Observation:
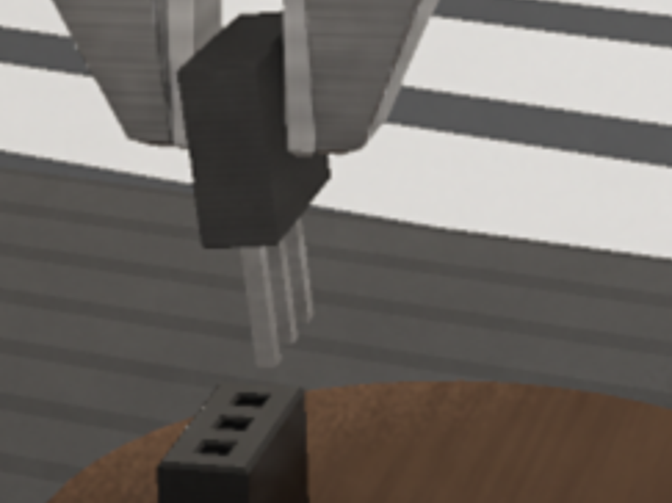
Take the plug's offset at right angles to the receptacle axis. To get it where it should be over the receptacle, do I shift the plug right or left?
left

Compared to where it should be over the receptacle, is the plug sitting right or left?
right

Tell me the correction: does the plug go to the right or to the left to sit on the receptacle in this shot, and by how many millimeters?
To the left, 4.5 millimeters

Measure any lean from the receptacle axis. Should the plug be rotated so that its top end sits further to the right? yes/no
yes

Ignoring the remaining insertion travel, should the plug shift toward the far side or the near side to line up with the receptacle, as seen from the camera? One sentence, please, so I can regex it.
It should shift toward the far side.

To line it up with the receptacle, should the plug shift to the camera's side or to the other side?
the other side

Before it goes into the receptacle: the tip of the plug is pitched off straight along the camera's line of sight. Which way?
Toward the lens
